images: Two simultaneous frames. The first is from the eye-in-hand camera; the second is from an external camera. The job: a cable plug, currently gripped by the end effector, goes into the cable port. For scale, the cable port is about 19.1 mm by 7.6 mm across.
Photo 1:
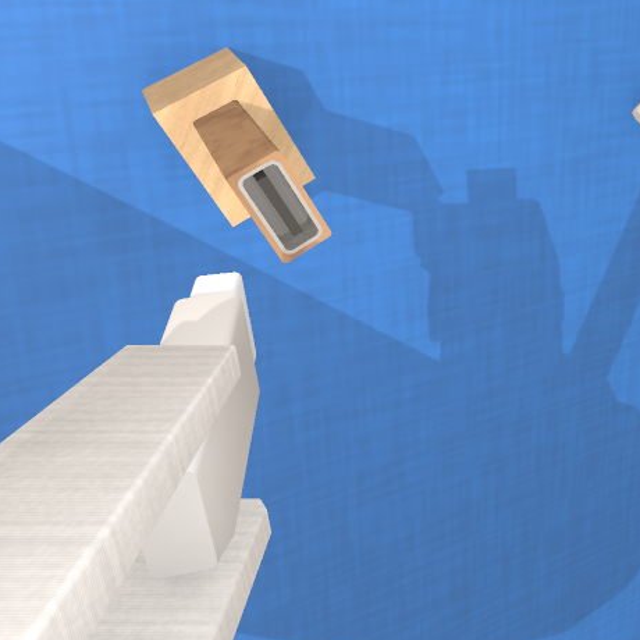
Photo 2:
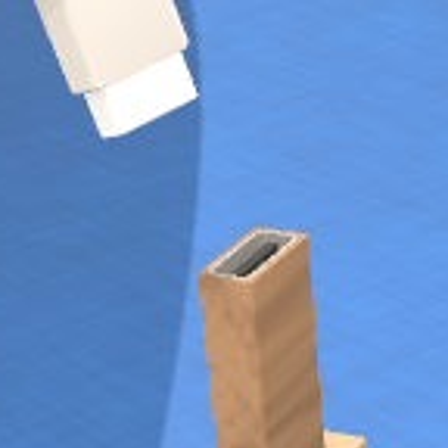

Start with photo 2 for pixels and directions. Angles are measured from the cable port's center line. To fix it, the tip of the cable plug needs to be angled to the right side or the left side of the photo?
It needs to be angled to the left side.
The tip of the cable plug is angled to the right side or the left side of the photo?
It is angled to the right side.
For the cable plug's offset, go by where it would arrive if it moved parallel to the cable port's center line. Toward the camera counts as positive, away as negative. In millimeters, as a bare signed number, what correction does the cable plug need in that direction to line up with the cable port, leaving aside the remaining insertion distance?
8.0
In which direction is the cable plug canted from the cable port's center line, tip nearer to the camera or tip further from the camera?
Nearer
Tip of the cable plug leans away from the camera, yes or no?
No
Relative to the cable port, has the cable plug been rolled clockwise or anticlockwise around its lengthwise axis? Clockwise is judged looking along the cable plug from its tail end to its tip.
Clockwise
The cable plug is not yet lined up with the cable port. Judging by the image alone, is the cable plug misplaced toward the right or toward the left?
Toward the left
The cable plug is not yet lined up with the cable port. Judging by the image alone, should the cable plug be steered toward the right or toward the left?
Toward the right
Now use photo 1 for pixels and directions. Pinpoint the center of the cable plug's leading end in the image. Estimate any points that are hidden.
[227, 317]
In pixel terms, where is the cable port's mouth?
[281, 208]
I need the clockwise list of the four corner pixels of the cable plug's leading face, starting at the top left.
[194, 275], [240, 270], [257, 357], [213, 363]
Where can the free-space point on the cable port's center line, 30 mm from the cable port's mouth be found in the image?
[321, 264]
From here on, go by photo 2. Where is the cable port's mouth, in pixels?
[253, 254]
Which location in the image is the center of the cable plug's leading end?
[150, 117]
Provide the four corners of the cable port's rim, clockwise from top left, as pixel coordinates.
[210, 272], [259, 231], [295, 237], [246, 278]
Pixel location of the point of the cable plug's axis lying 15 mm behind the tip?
[118, 36]
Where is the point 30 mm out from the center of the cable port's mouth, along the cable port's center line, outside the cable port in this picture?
[238, 96]
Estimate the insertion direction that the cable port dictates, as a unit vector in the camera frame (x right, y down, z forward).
[0.06, 0.81, 0.59]
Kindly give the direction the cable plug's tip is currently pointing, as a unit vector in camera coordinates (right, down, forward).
[0.34, 0.85, 0.40]
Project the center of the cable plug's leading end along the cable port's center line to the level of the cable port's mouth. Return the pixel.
[165, 245]
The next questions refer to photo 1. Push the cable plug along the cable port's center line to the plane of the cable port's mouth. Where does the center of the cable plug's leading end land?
[204, 263]
